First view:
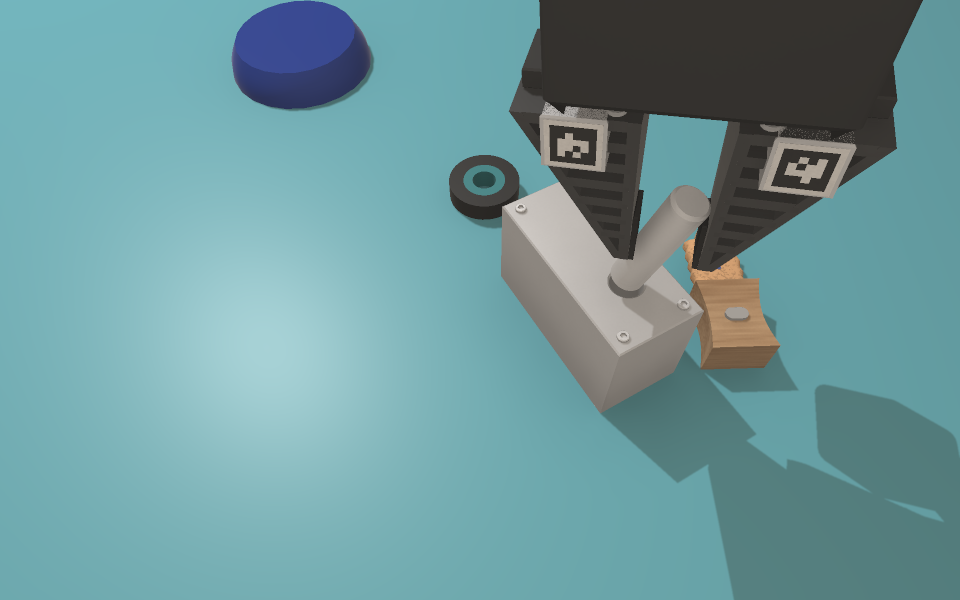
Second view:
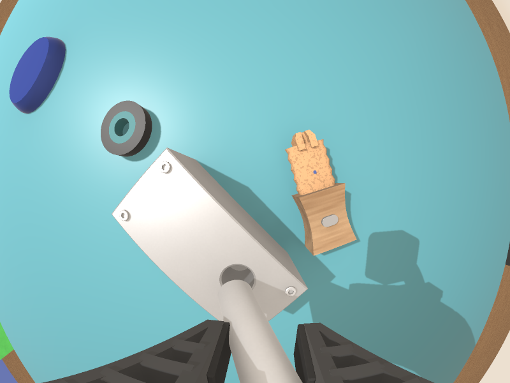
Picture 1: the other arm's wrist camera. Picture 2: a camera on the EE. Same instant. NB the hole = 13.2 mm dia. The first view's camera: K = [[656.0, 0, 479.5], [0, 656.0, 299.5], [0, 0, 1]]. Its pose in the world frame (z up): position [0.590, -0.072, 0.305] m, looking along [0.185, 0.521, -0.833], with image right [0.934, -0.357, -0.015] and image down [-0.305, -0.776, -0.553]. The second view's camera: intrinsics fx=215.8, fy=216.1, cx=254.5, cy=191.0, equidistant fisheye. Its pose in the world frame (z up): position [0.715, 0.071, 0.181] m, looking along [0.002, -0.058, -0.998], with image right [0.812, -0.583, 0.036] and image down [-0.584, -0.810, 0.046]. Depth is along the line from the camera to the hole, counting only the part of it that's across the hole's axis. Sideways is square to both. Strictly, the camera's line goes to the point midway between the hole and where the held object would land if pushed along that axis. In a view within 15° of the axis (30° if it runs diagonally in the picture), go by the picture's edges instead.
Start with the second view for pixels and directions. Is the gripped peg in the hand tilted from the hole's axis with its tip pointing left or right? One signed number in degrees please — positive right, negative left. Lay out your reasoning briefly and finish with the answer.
Tip at (234, 292)
30 mm back along its center line: (257, 352)
If it were straight, that would be at (229, 347)
The difference has a component of 28.8 px right
At about 3.91 px/mm, that's 28.8 / 3.91 = 7.4 mm
Its rear end leans asin(7.4 / 30) = 14° that way, so its tip points left
=> -14
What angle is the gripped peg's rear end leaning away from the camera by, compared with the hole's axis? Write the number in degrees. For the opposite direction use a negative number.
4
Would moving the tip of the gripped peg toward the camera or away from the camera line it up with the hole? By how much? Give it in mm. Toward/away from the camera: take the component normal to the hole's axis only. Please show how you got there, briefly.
The second view: tip at (234, 292), hole at (237, 280)
The first view: tip at (626, 276), hole at (626, 282)
Let g be the gap along the axis, d the offset away from the second view's camera, and s the offset to the right in the second view
s ≈ -0.7 mm
In the second view it looks 4.8 mm out along the axis: 0.44 g + 0.9 d + 0.01 s = 4.8
In the first view it looks 2.1 mm out along the axis: 0.6 g - 0.8 d - 0.01 s = 2.1
Solving: g = 6.4 mm, d = 2.2 mm
=> toward, 2.2 mm
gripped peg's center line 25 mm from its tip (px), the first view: (655, 243)
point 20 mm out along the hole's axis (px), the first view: (636, 249)
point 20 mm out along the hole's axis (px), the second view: (235, 307)
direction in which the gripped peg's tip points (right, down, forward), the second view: [-0.27, -0.14, 0.95]
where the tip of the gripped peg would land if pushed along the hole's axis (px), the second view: (235, 285)
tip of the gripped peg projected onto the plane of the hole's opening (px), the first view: (623, 286)
